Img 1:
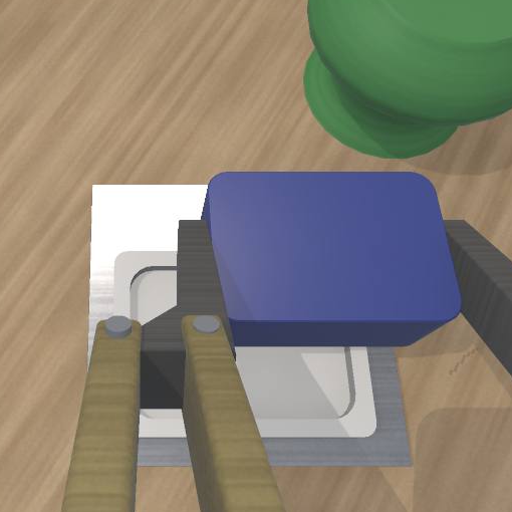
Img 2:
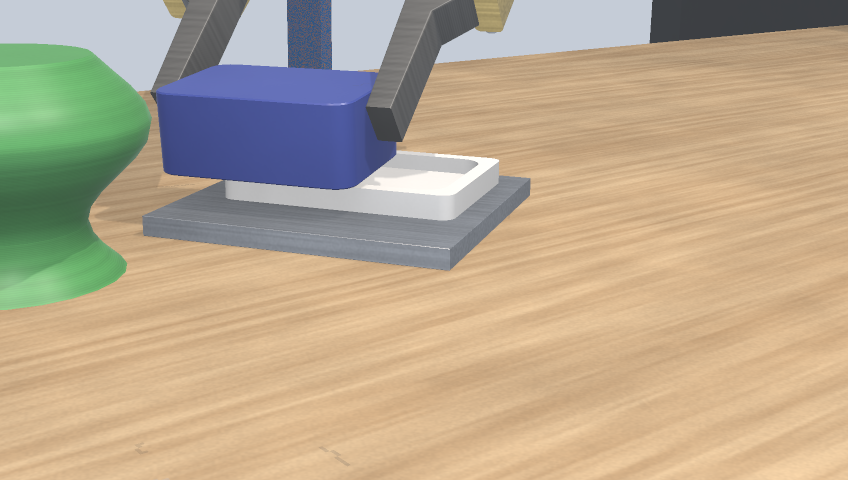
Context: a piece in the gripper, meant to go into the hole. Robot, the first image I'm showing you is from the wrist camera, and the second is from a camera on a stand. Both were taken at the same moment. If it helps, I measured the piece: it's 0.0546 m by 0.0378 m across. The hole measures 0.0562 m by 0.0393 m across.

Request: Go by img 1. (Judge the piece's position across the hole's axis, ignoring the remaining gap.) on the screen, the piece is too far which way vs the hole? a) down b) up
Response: b
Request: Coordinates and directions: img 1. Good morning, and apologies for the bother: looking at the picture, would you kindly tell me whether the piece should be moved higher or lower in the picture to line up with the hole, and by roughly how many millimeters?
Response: Lower, by 16 mm
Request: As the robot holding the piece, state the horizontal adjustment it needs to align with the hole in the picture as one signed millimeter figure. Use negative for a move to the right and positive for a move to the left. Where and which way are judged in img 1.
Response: +18 mm
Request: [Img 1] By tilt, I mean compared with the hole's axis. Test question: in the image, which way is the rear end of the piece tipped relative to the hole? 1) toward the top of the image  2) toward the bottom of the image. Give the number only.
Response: 1
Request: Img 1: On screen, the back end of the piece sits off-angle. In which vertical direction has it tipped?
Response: Up
